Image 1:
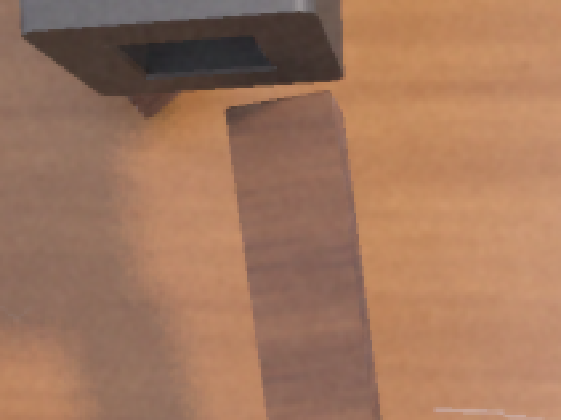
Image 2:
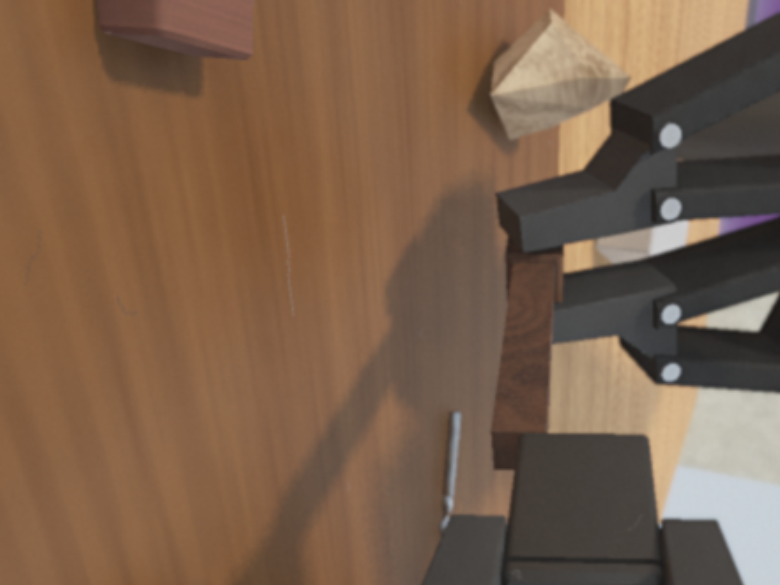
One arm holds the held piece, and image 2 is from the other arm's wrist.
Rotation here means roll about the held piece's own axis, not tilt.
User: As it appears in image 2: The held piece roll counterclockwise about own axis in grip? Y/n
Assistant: no
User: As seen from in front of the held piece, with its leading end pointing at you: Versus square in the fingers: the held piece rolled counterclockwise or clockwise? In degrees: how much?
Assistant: clockwise, 4°
